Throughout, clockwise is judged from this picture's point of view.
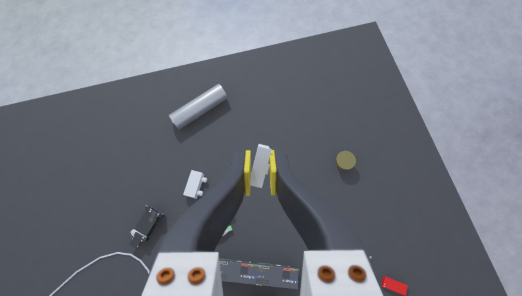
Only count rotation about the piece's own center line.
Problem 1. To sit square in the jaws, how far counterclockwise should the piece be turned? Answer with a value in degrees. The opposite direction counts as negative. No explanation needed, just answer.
+15
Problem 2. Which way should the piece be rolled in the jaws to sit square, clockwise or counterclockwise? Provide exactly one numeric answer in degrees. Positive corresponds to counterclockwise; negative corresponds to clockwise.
+15
